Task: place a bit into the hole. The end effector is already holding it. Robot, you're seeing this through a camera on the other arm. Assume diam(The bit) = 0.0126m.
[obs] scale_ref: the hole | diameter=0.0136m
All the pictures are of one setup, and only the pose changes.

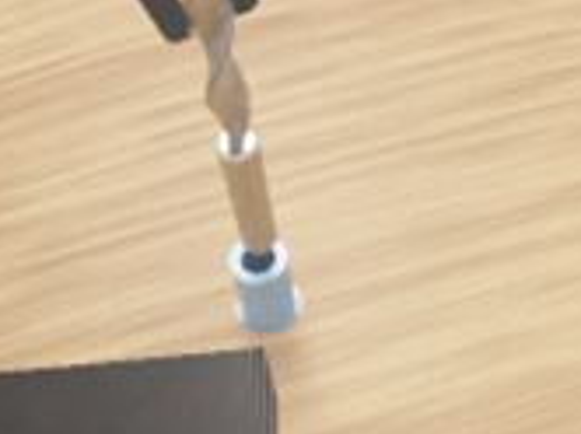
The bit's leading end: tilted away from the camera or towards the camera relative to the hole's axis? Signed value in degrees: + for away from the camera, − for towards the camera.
4

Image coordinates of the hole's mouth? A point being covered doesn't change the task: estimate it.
(257, 258)

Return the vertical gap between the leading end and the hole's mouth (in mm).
12 mm

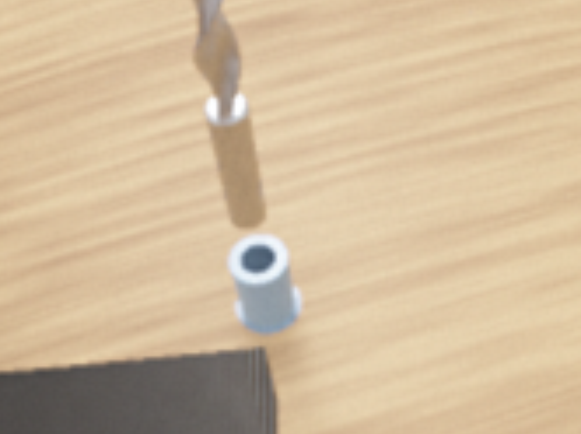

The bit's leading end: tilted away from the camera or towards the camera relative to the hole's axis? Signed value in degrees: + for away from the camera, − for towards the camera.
3

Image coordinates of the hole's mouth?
(257, 258)

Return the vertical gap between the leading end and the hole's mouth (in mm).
24 mm

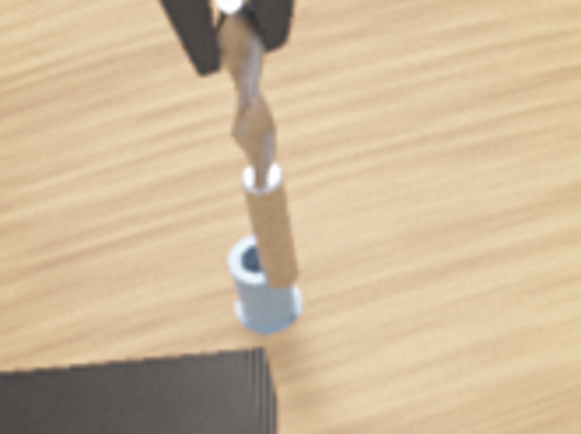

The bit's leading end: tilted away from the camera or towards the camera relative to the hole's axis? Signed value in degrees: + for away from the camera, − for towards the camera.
0

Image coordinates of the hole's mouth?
(257, 258)

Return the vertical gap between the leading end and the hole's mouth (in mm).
1 mm

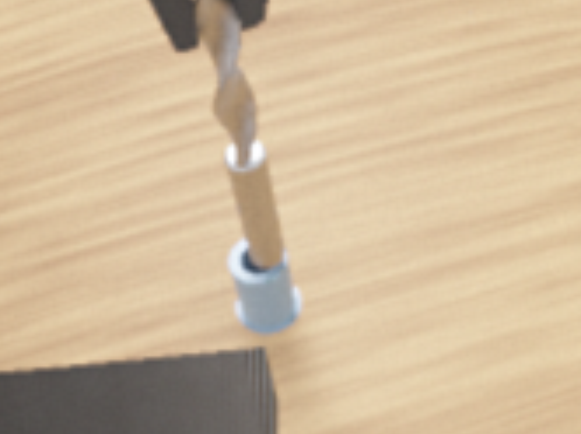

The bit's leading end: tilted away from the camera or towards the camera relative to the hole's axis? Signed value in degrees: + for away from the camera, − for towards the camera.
0

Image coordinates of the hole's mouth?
(257, 258)

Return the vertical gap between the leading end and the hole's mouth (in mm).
4 mm

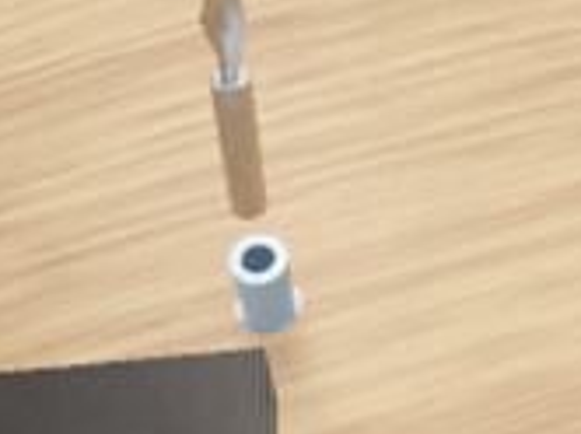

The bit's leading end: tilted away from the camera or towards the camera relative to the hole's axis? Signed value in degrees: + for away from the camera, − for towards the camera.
-9

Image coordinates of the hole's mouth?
(257, 258)

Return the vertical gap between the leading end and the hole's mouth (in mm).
25 mm

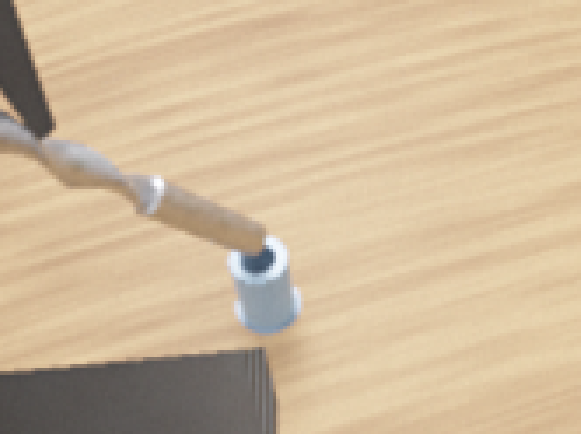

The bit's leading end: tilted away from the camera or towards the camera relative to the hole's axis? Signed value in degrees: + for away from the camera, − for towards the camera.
10

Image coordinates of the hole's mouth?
(257, 258)

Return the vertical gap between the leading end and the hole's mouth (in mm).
11 mm

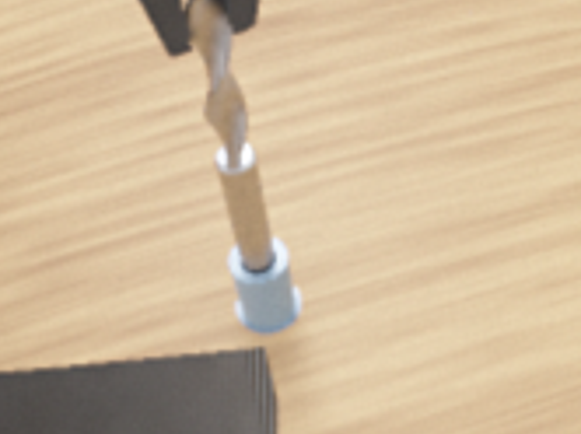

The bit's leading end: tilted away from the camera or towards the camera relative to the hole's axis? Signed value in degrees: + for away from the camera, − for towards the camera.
0

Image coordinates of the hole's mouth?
(257, 258)

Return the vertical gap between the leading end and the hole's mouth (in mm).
1 mm

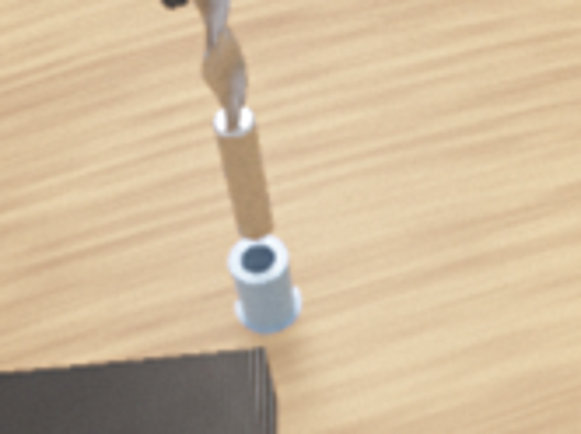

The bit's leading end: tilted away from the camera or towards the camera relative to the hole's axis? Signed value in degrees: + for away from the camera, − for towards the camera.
0

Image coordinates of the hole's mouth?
(257, 258)

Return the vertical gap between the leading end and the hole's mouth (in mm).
16 mm
